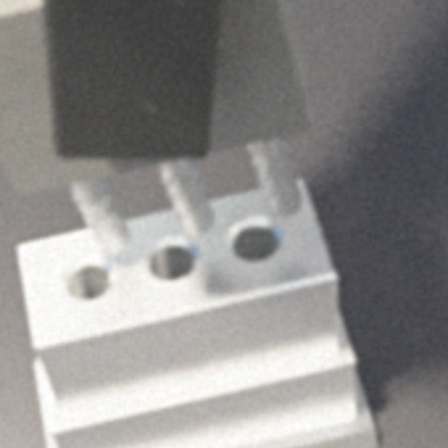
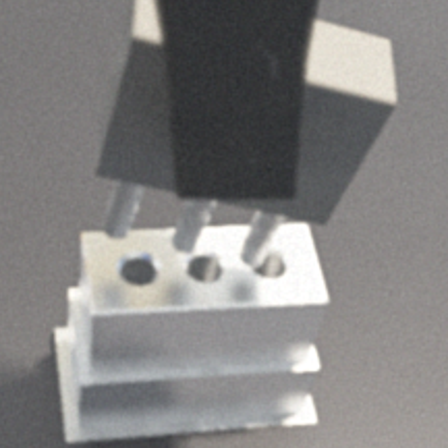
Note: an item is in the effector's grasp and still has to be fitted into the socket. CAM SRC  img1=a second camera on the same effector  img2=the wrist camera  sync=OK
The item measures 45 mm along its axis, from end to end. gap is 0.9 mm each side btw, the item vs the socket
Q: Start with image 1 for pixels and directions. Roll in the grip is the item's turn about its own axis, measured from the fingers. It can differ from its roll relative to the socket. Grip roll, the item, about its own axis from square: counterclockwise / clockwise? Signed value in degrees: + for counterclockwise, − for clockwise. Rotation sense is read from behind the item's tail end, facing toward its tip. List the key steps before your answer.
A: Across its tip, its midline runs from (99, 242) to (301, 200)
Square in the fingers, that would run from (99, 242) to (301, 201)
So it's rolled about 0°
=> 0
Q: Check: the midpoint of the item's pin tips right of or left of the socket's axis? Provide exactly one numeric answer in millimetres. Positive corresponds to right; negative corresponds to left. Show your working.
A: Tip at (198, 222), socket at (171, 259)
Gap along the axis ≈ 6.5 mm
Pushed straight in, it lands at (203, 251)
Its miss has a component of 32.5 px right
Scale that way ≈ 7.14 px/mm
Offset = 32.5 / 7.14 = 4.6 mm
=> 4.6
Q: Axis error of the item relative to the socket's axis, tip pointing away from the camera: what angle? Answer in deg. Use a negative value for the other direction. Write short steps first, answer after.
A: If it were straight, the item would be seen about 40° from end-on
It's seen about 43° from end-on
Its tail end leans 43 - 40 = 3° away from the camera, so its tip points towards the camera
=> -3
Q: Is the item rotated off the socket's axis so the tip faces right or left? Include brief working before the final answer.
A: Tip at (198, 222)
10 mm back along its center line: (178, 172)
If it were straight, that would be at (190, 172)
The difference has a component of 11.9 px left
At about 7.76 px/mm, that's 11.9 / 7.76 = 1.5 mm
Its tail end leans asin(1.5 / 10) = 9° that way, so its tip points right
=> Right
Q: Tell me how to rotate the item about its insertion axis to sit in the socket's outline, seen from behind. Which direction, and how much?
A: Counterclockwise, 10 degrees
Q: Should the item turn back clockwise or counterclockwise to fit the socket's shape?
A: counterclockwise
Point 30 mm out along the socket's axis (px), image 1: (141, 104)
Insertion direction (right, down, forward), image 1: [0.15, 0.51, 0.85]
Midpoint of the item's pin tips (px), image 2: (184, 243)
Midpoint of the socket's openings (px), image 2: (205, 265)
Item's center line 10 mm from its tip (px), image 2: (199, 205)
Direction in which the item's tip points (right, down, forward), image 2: [-0.30, 0.48, 0.82]
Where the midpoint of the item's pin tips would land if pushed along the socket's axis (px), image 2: (180, 267)
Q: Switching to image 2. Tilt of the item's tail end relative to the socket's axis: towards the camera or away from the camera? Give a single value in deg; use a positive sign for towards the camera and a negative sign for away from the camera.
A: 1
